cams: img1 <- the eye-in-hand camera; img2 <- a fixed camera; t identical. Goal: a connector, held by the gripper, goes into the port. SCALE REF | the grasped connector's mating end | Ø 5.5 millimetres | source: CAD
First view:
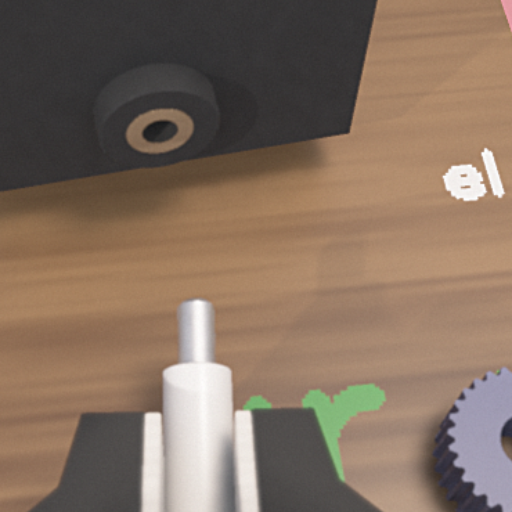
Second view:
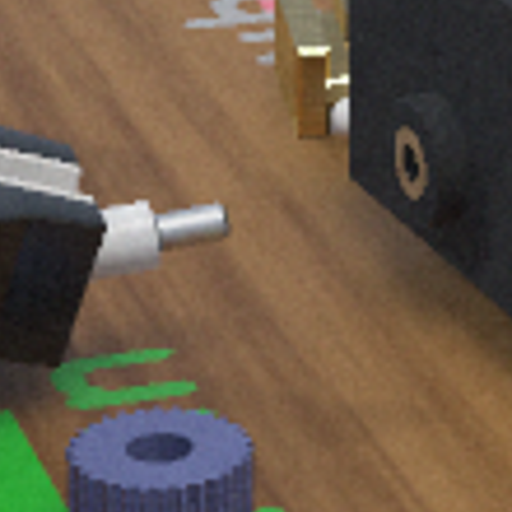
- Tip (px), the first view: (195, 302)
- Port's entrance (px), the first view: (160, 131)
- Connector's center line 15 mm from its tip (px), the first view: (197, 399)
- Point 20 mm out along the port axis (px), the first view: (183, 236)
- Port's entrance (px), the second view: (410, 163)
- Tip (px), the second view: (227, 220)
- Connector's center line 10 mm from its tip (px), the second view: (159, 233)
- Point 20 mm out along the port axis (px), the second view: (285, 183)
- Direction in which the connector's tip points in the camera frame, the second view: [0.94, -0.19, 0.27]
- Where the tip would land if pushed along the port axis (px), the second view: (410, 189)
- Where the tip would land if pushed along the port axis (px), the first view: (161, 147)

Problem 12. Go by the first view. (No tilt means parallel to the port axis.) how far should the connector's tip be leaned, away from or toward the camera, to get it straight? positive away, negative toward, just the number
+5°

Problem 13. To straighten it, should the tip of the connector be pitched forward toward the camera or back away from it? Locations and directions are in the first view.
The tip should be pitched back away from the camera.

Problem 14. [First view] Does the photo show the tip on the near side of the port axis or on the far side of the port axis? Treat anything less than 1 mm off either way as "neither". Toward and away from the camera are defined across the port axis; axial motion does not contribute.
Far side

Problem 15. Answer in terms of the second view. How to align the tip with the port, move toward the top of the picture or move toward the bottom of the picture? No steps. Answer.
Up

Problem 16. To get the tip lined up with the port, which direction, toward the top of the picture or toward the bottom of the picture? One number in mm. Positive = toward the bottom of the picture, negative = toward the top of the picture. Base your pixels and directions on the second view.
-3.9
